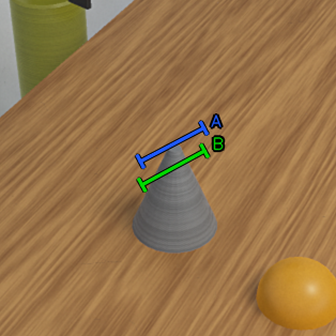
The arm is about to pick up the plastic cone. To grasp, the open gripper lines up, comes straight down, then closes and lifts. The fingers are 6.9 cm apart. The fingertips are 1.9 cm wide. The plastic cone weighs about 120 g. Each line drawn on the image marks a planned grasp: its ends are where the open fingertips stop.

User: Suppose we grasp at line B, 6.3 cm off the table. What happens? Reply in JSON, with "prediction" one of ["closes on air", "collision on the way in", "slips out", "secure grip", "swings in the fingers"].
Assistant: {"prediction": "secure grip"}
